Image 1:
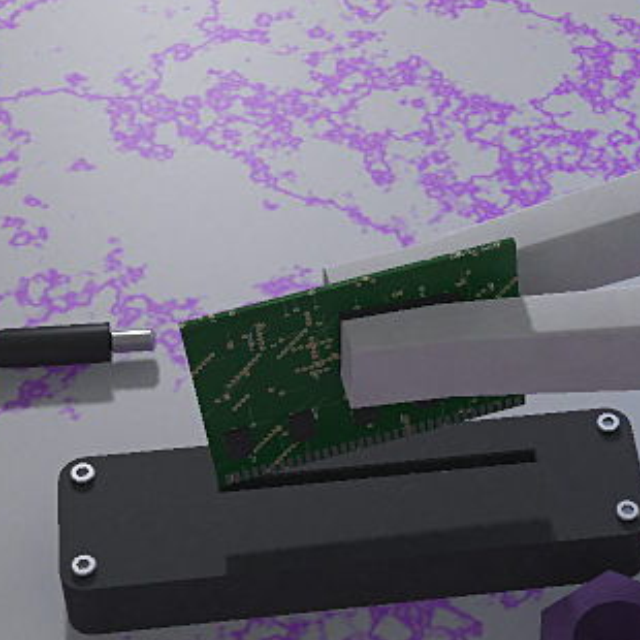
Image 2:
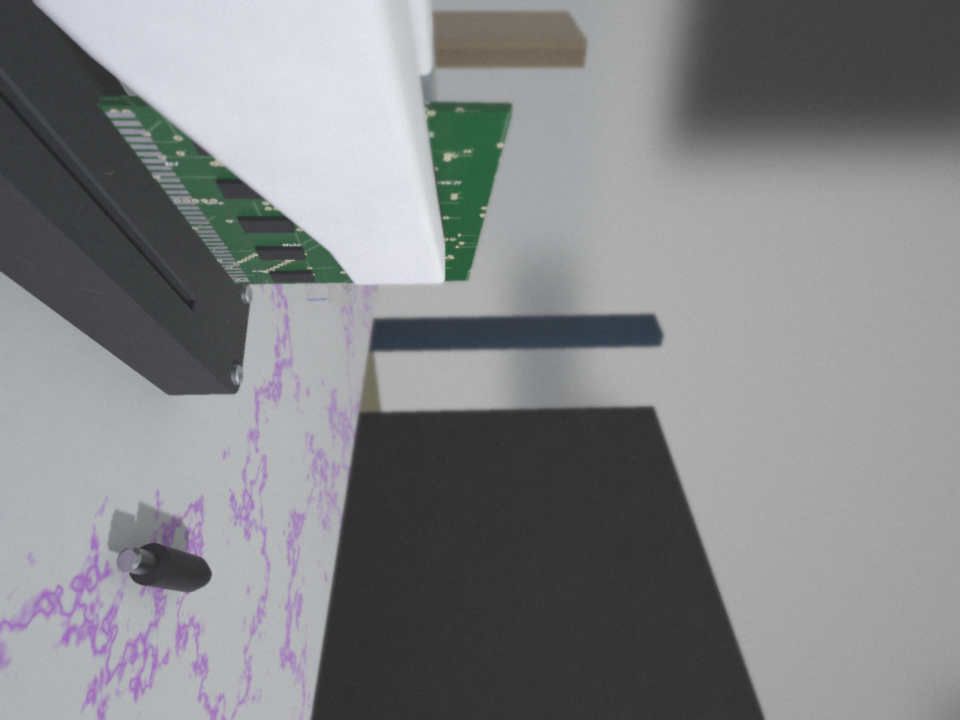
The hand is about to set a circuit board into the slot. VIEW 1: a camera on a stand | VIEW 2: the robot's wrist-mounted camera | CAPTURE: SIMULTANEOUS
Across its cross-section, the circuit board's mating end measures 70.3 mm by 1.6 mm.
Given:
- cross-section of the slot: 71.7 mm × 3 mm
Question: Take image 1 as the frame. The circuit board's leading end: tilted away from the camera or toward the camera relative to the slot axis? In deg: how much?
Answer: away, 3°
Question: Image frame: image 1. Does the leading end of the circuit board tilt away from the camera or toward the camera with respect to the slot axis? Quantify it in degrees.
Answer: away, 3°
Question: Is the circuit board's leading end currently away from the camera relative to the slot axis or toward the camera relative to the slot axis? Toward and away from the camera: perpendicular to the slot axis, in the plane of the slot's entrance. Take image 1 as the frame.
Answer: toward
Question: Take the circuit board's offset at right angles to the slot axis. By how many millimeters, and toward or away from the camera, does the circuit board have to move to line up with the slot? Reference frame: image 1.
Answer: 1.1 mm away from the camera.
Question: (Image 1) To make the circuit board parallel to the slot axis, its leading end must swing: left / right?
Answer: left
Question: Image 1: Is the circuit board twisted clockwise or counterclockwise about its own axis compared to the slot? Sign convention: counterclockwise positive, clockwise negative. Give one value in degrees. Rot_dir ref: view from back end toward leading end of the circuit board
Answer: 9
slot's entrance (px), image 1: [378, 470]
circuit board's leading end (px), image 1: [373, 443]
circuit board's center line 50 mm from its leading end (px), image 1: [352, 302]
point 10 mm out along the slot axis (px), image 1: [377, 443]
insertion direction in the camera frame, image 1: [-0.04, 0.69, 0.72]
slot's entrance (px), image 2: [119, 218]
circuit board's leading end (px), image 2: [185, 216]
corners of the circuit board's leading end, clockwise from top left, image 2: [102, 101], [233, 276], [233, 282], [102, 111]
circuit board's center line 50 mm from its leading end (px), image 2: [450, 215]
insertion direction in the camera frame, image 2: [-1.00, 0.02, -0.03]
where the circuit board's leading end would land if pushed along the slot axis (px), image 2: [123, 217]
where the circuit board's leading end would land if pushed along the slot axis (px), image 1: [374, 474]
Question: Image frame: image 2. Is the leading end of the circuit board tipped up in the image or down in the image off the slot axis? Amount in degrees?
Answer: 0°
